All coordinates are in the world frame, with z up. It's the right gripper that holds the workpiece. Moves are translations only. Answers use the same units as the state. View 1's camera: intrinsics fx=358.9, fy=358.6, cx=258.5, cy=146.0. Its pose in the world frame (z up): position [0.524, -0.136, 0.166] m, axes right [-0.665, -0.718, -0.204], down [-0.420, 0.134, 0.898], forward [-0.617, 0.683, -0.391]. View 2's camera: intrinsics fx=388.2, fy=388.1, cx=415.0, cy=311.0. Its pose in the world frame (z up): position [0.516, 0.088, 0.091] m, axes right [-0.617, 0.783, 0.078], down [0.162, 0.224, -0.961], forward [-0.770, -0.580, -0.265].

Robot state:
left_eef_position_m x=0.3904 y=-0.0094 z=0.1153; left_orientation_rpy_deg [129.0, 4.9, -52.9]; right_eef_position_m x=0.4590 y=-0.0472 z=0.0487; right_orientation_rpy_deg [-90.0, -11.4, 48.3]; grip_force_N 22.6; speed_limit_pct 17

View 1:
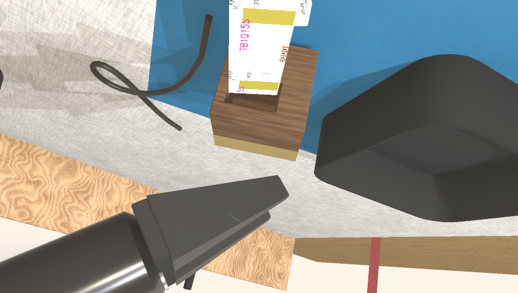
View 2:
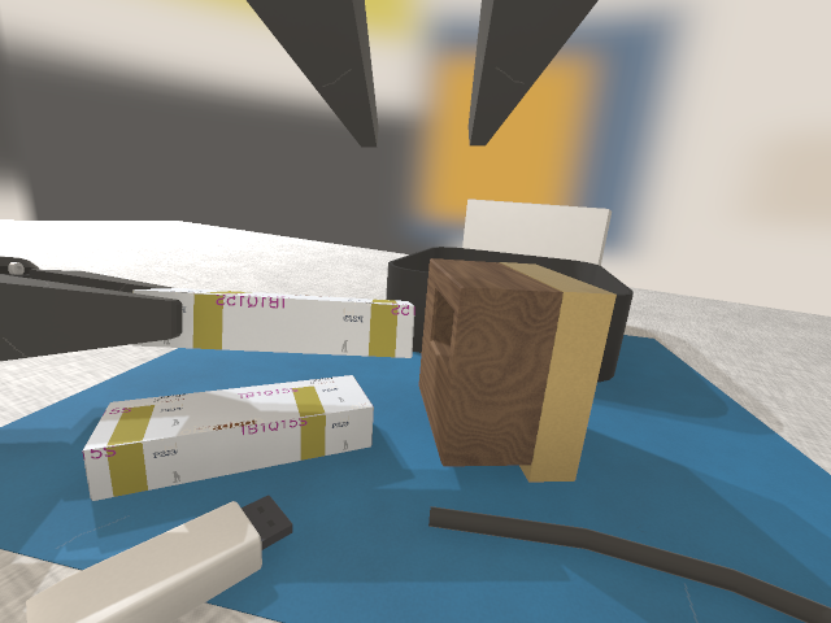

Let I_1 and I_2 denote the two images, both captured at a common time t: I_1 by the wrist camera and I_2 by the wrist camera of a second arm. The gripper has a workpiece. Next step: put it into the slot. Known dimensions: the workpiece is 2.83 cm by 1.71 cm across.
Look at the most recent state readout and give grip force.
22.6 N
